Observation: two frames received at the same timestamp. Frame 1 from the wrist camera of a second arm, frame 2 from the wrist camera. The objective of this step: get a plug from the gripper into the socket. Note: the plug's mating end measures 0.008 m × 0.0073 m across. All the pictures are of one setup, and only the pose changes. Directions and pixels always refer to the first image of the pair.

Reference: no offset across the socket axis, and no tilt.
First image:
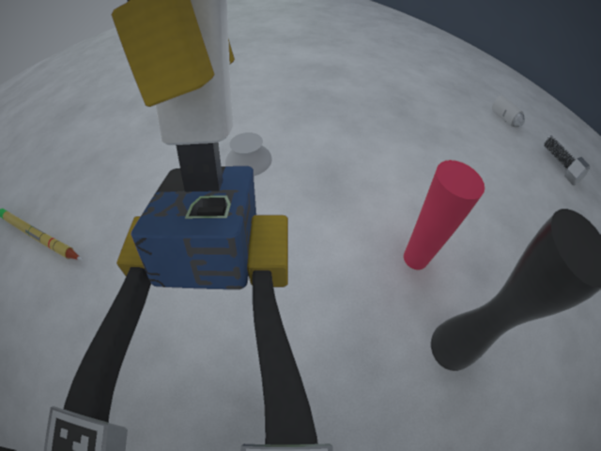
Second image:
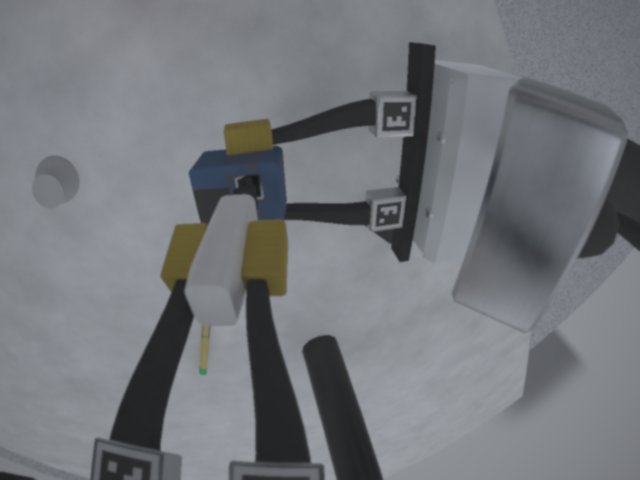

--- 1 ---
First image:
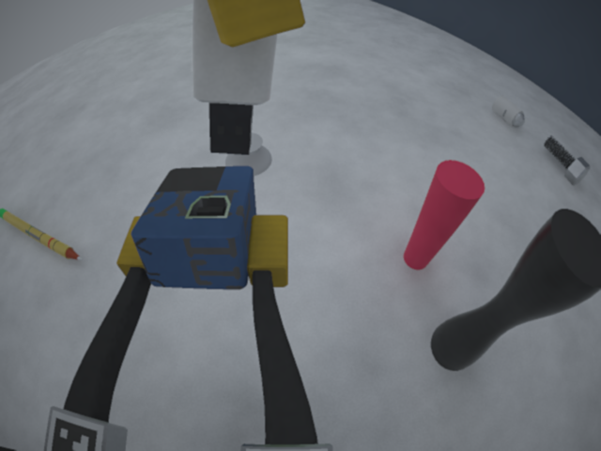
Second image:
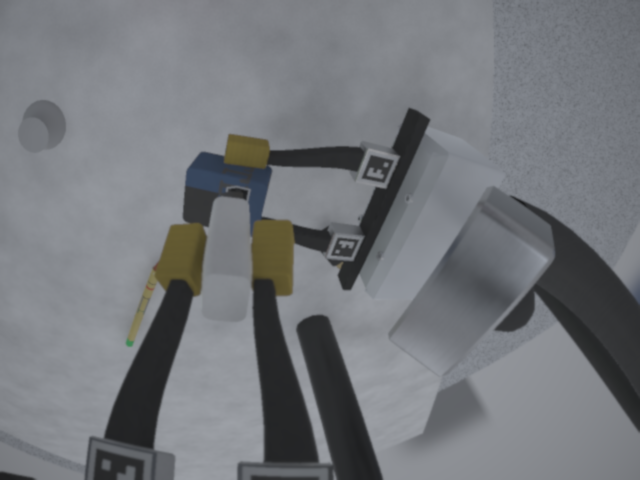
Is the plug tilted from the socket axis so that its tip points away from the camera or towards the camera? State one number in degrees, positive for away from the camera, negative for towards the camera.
10.3

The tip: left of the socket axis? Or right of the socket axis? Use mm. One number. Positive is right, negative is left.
6.8

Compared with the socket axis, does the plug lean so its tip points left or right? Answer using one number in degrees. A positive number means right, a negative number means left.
-4.5

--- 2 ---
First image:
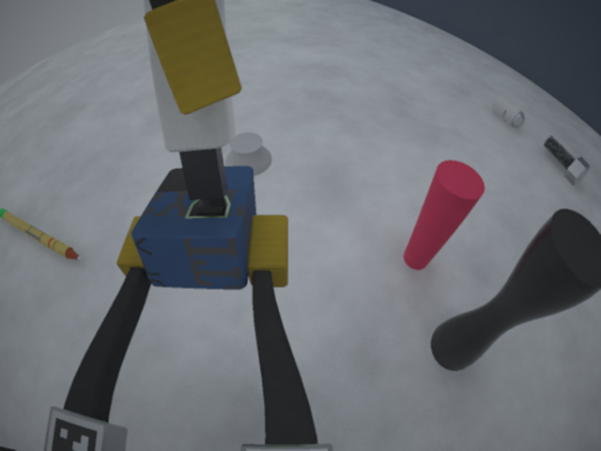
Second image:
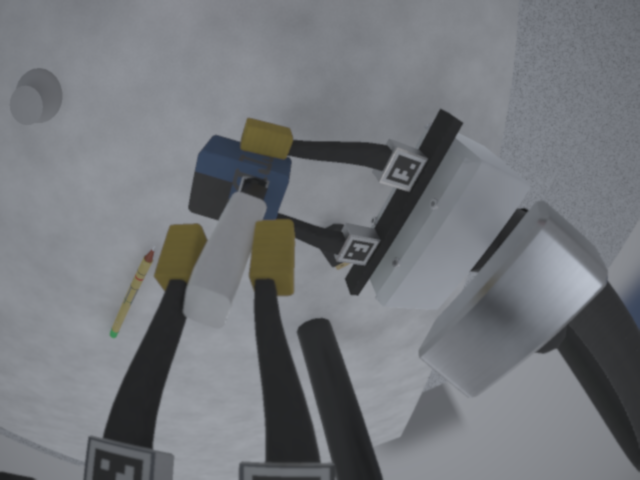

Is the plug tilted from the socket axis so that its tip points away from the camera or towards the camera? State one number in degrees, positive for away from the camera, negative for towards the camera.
-5.0

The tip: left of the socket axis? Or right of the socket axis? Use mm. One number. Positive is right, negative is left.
0.8

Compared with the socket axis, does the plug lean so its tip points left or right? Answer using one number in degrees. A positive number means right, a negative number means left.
1.5

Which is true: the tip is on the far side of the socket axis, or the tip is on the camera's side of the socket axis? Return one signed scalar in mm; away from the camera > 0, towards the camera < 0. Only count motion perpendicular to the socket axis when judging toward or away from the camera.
-1.3
